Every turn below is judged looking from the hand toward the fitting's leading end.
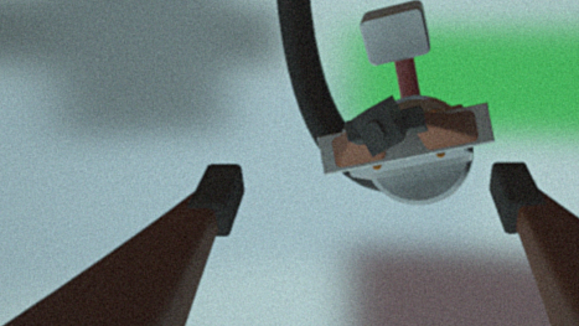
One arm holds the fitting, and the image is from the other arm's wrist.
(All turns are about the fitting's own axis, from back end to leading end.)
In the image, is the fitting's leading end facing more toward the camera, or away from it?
Toward
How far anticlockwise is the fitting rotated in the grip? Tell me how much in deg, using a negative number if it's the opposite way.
-17
